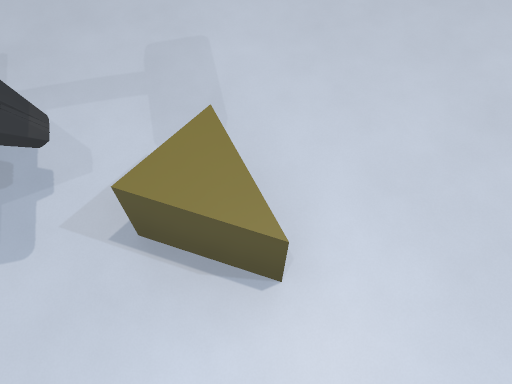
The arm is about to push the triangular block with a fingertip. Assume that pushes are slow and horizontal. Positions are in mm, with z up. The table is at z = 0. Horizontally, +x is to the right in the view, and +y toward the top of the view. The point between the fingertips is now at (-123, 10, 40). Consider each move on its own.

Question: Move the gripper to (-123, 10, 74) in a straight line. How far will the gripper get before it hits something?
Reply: All the way

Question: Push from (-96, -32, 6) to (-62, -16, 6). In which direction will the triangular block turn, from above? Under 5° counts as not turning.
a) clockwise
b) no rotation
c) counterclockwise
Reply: a

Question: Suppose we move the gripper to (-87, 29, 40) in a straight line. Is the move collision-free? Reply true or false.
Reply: true
